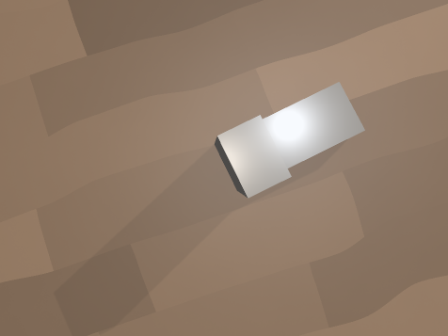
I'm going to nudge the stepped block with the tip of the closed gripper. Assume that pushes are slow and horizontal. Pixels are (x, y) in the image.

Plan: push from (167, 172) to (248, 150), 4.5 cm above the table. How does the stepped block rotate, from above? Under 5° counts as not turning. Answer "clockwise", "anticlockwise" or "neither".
neither
